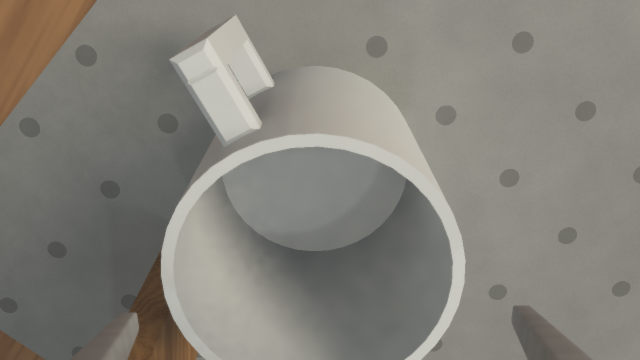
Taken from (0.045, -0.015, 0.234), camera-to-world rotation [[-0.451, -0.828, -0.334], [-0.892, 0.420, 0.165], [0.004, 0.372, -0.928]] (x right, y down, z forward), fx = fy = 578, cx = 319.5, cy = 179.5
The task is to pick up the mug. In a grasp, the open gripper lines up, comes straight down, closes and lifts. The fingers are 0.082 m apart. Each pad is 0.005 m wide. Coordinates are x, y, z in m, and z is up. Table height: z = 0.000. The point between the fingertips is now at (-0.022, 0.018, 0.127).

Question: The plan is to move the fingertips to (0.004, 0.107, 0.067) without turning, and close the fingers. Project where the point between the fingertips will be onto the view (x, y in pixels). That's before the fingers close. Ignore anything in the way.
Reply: (43, 251)

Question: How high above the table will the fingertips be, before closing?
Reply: 0.067 m

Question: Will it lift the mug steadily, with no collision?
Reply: No.
